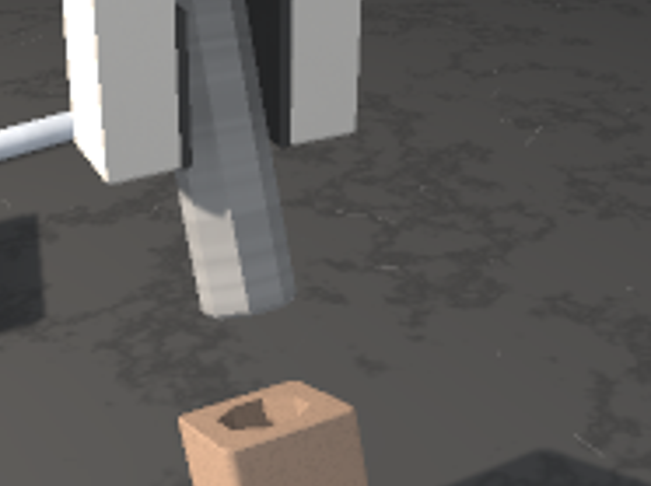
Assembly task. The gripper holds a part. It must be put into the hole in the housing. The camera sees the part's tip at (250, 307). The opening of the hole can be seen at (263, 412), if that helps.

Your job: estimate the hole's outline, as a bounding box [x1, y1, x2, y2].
[219, 396, 307, 429]
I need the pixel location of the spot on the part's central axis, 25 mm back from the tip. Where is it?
(223, 163)
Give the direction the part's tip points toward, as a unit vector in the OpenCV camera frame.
[0.16, 0.95, 0.26]
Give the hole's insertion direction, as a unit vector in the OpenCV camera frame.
[0.15, 0.94, 0.30]
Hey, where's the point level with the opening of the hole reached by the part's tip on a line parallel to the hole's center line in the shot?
(271, 417)
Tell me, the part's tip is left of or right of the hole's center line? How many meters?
0.001 m right
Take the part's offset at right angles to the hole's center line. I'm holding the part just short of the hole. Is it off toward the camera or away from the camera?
It's off toward the camera.
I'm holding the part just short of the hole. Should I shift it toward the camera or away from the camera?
I should shift it away from the camera.
